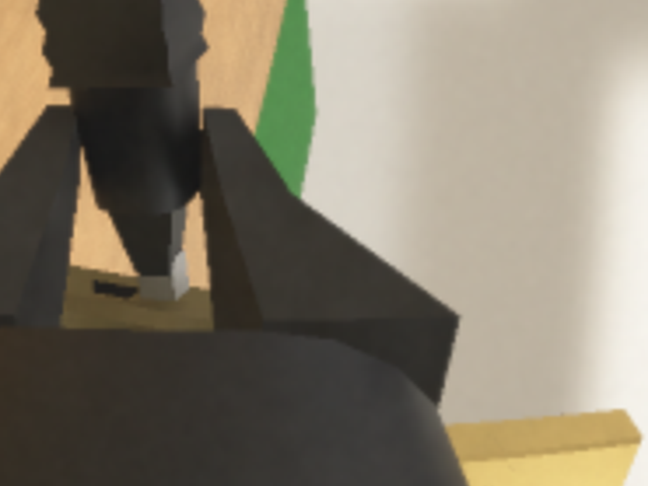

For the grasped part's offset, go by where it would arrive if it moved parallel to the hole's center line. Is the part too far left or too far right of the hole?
right
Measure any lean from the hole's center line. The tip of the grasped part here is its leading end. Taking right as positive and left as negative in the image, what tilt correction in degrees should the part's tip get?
-11°
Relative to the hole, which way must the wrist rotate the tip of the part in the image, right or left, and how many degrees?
Left, 11 degrees
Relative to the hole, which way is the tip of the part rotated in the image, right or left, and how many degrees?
Right, 11 degrees
